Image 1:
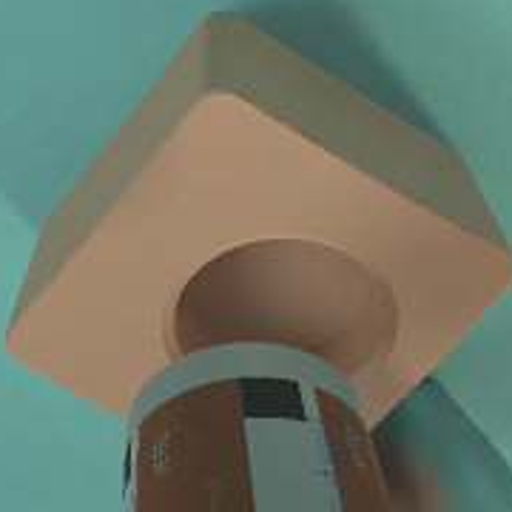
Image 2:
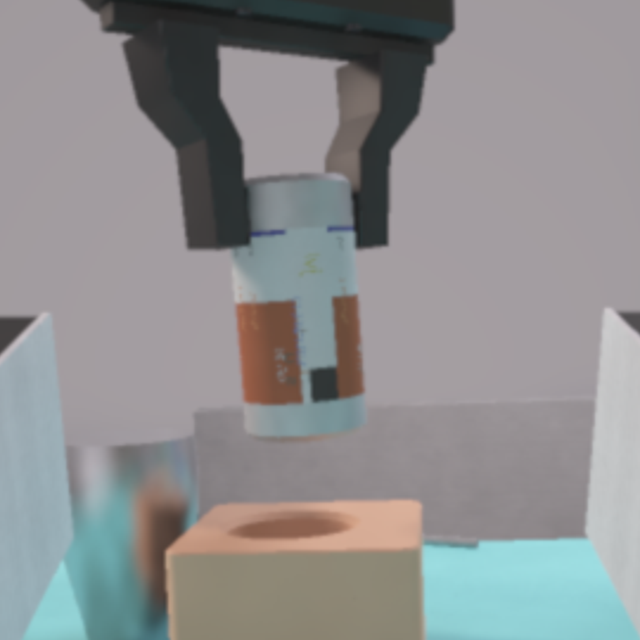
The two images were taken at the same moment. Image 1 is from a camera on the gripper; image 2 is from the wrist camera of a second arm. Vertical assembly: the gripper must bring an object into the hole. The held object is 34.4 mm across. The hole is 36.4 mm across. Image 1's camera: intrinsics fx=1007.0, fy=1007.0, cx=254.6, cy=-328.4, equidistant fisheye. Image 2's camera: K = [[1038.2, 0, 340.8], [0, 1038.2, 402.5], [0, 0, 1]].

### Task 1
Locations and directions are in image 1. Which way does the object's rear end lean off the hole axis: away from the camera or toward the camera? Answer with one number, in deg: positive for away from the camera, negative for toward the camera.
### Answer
-1
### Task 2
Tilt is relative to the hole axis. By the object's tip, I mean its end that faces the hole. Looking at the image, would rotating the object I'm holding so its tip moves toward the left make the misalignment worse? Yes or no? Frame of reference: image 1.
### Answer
Yes
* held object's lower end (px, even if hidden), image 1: (244, 422)
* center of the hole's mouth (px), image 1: (280, 330)
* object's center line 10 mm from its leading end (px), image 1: (249, 463)
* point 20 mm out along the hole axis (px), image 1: (287, 400)
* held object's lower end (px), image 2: (307, 433)
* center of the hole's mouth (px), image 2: (289, 524)
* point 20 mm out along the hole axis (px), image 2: (287, 454)
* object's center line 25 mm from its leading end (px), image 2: (300, 345)
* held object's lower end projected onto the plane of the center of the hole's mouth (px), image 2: (310, 520)
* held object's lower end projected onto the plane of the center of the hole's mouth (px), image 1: (241, 330)
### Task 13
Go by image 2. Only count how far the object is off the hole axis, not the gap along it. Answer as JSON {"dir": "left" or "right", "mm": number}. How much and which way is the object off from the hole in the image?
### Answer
{"dir": "right", "mm": 5.9}
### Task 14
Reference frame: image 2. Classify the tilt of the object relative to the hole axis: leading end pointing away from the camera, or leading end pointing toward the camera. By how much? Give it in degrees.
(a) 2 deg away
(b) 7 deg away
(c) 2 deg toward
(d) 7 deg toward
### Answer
a
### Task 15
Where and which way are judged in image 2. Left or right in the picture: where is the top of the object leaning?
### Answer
Left
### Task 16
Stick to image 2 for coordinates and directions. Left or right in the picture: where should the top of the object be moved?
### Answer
Right
